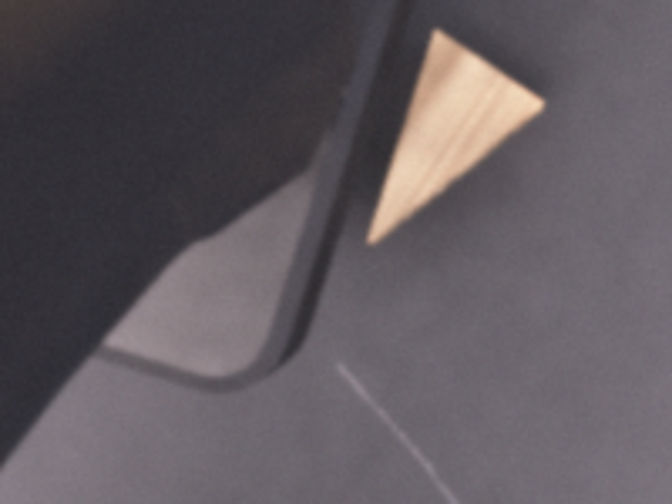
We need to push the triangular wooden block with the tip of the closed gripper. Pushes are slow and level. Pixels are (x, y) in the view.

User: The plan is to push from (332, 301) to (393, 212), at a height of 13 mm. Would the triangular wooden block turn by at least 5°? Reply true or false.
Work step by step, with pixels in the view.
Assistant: In the view, it goes mostly up.
The center of mass is at (450, 128).
The push's line passes through the center of mass.
Pushing up, through the center of mass, slides it with almost no turn.
Answer: false
